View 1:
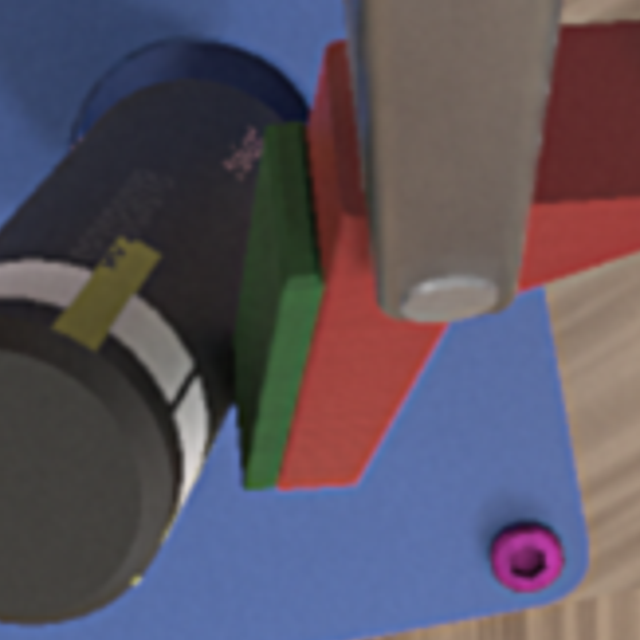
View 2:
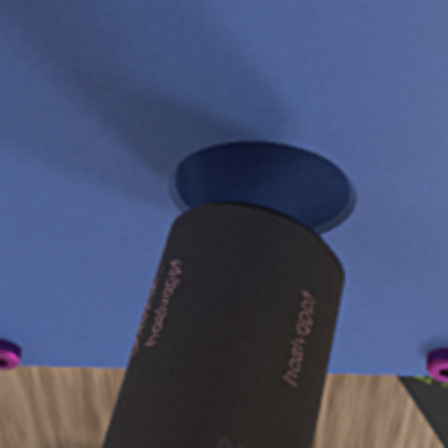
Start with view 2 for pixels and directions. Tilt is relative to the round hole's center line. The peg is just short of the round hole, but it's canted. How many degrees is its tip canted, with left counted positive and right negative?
-11°
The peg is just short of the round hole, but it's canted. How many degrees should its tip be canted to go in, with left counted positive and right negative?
+11°
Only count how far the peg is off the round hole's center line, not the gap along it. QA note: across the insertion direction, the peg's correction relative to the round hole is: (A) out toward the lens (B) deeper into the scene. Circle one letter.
A
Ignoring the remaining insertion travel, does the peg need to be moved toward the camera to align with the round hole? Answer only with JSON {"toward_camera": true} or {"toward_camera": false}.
{"toward_camera": true}
